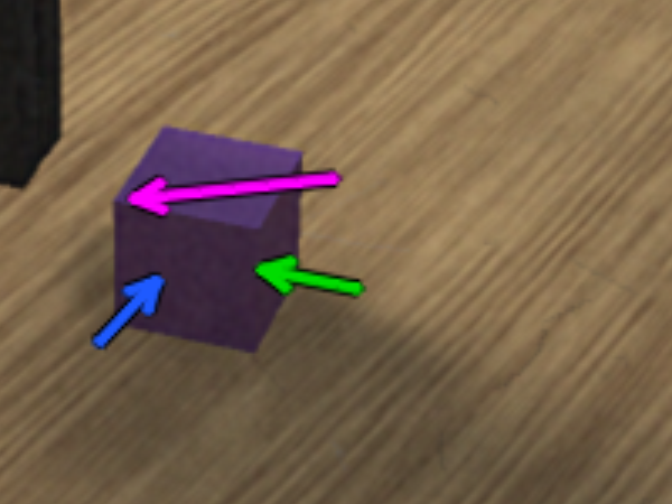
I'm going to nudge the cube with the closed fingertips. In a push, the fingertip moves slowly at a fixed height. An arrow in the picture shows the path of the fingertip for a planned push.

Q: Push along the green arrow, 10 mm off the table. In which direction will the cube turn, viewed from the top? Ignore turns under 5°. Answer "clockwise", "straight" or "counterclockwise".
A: straight
